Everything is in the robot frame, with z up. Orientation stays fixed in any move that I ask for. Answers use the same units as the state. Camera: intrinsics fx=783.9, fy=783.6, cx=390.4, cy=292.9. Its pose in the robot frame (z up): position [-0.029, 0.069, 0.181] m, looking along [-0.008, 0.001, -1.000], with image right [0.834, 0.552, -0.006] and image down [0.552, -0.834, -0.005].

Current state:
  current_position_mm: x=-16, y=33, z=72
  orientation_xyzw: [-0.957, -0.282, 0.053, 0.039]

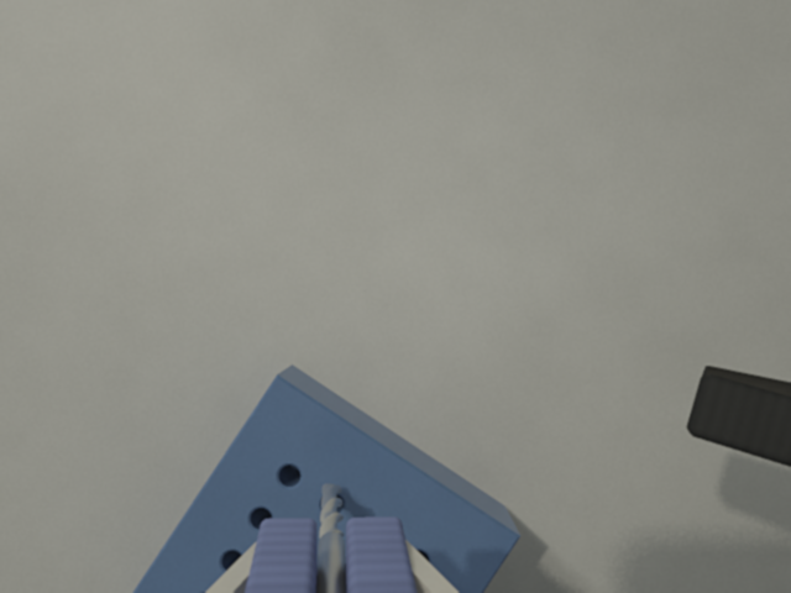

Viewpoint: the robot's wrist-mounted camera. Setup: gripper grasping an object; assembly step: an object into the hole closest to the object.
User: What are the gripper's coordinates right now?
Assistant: x=-16, y=33, z=72
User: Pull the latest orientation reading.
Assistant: [-0.957, -0.282, 0.053, 0.039]
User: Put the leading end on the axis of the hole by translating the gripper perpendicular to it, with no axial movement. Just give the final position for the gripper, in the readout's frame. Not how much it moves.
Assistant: x=-14, y=30, z=72
